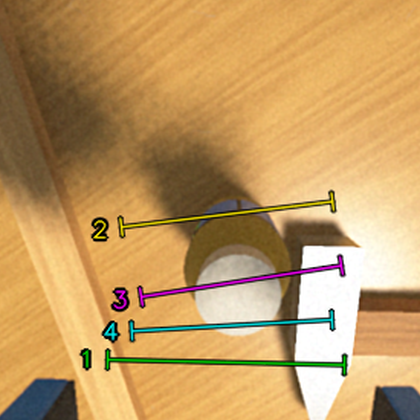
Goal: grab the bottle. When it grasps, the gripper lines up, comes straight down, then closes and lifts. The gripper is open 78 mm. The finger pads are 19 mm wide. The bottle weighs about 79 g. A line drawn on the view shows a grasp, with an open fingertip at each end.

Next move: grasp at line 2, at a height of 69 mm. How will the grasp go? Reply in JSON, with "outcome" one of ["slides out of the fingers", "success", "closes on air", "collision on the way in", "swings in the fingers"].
{"outcome": "slides out of the fingers"}
